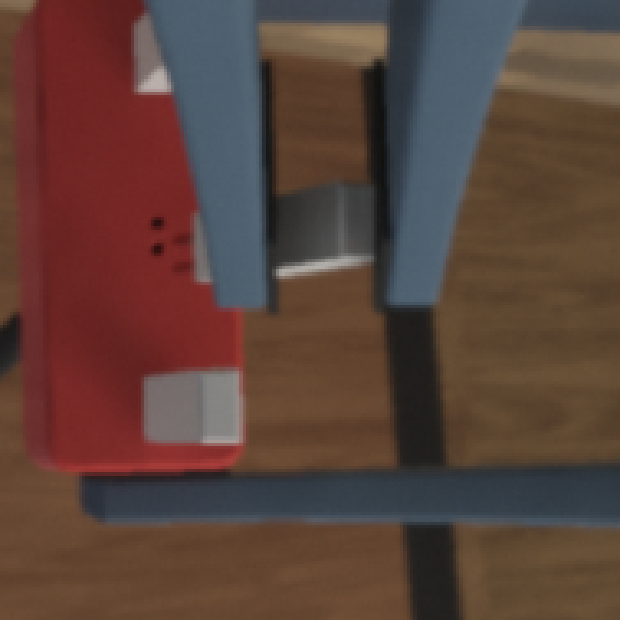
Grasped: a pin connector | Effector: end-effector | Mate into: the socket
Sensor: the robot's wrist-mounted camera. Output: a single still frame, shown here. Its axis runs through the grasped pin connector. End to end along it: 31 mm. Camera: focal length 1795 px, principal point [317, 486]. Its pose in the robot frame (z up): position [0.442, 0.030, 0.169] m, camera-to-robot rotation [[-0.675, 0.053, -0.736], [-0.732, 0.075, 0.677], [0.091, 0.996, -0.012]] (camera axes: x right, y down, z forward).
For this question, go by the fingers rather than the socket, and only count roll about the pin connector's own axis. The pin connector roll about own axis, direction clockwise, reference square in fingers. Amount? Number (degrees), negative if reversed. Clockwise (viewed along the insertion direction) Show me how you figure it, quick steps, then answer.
Across its tip, its midline runs from [176, 236] to [177, 274]
Square in the fingers, that would run from [176, 236] to [177, 274]
So it's rolled about 0°
Final answer: 0
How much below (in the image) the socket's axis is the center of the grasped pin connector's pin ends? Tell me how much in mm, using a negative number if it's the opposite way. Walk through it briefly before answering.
Tip at [177, 255], socket at [157, 235]
Gap along the axis ≈ 5.6 mm
Pushed straight in, it lands at [164, 260]
Its miss has a component of 25.0 px toward the bottom of the picture
Scale that way ≈ 10.51 px/mm
Offset = 25.0 / 10.51 = 2.4 mm
Final answer: 2.4
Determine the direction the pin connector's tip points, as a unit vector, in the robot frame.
[-0.26, 0.96, -0.08]
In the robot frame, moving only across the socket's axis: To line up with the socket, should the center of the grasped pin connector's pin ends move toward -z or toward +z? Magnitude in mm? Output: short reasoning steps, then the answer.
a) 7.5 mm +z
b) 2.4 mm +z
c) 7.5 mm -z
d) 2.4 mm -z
Move to the right ≈ -0.7 mm, along [-0.86, -0.51, 0.07]
Move toward the bottom of the picture ≈ -2.4 mm, along [0.03, 0.10, 0.99]
z: -0.7 × 0.07 + -2.4 × 0.99 = -2.4 mm
Final answer: d
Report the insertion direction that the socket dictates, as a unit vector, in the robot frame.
[-0.52, 0.85, -0.07]
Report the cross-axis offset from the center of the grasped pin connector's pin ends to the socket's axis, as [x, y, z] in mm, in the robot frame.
[0.5, 0.1, -2.4]
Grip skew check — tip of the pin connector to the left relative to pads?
yes
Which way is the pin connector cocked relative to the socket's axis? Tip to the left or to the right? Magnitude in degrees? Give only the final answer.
16° left
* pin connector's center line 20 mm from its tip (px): [289, 233]
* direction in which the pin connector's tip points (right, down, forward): [-0.53, -0.02, 0.84]
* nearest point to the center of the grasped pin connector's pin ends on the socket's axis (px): [169, 229]
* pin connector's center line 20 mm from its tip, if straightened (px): [227, 232]
